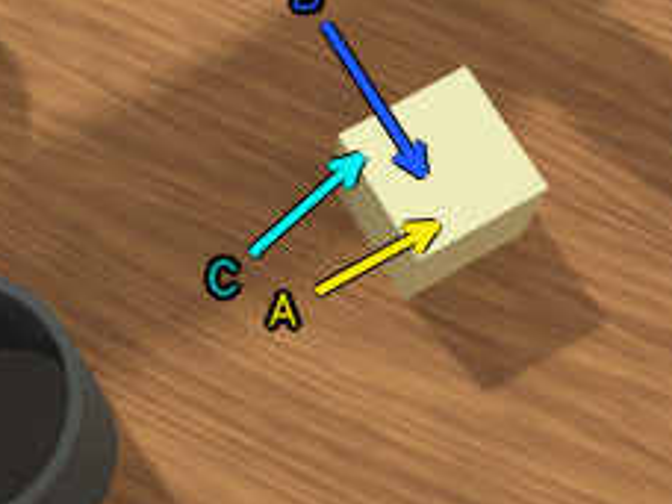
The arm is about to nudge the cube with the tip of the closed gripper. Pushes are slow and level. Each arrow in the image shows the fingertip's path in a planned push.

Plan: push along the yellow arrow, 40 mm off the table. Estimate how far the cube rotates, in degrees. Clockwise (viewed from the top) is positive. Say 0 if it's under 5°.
-18
